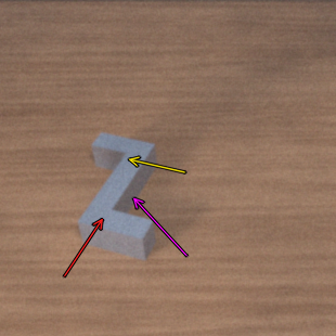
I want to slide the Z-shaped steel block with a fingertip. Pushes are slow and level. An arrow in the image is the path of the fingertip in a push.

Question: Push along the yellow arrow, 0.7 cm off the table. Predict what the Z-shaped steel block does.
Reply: It slides, and turns counterclockwise by about 25° (seen from above).
